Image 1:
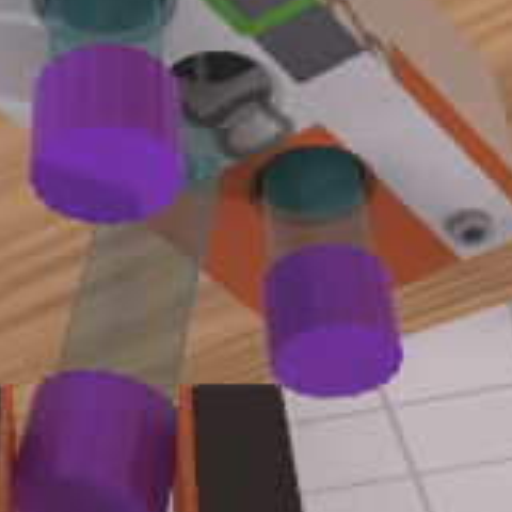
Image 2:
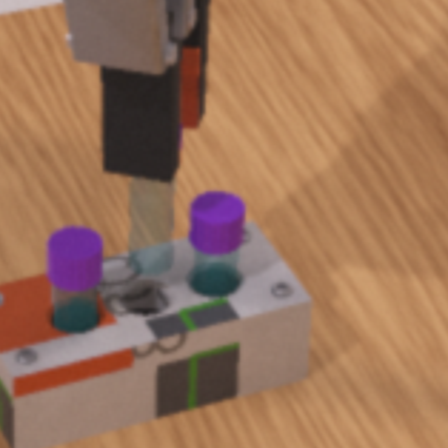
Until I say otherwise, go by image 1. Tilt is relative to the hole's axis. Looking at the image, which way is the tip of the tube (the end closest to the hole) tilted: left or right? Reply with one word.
right

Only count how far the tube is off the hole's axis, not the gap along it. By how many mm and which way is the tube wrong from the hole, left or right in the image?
5 mm left

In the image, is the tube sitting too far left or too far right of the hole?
Left

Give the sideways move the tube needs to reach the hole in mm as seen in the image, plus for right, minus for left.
+5 mm
